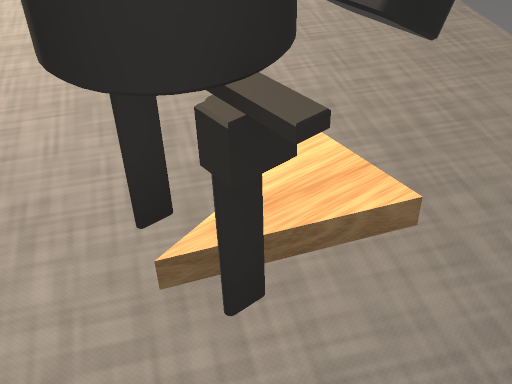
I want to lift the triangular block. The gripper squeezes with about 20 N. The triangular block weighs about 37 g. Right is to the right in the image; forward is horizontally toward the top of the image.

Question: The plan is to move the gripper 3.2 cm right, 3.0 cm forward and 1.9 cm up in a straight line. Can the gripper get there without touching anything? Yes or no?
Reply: Yes
